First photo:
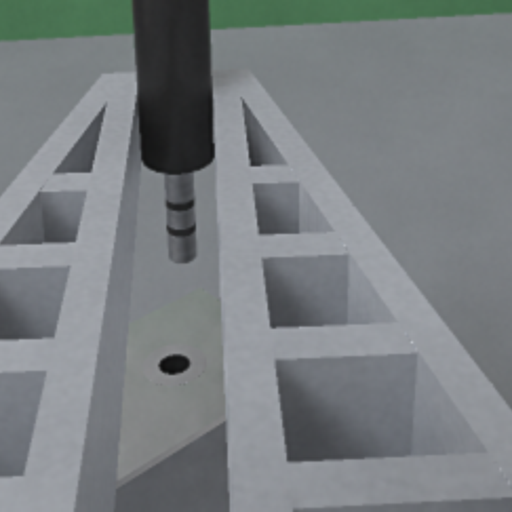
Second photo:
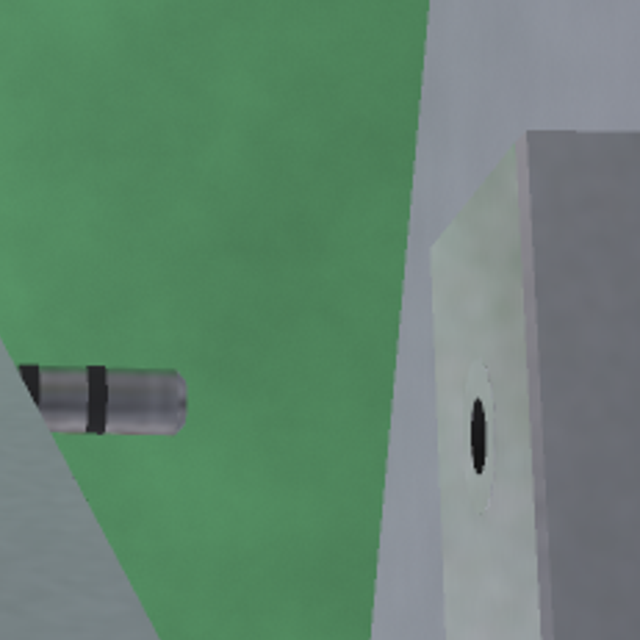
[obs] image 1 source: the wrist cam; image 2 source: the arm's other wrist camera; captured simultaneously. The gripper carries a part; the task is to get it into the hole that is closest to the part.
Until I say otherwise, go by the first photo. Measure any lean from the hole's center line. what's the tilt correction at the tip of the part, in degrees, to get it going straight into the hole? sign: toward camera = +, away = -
+3°
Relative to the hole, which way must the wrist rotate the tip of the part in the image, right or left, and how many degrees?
Right, 2 degrees
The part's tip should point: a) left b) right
b
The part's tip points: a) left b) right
a
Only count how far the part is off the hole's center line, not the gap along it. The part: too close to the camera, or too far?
Too close
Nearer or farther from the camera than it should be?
nearer
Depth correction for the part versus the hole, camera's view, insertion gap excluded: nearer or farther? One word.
farther
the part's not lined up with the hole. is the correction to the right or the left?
to the left
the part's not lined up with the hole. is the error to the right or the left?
to the right
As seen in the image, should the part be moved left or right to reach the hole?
Left
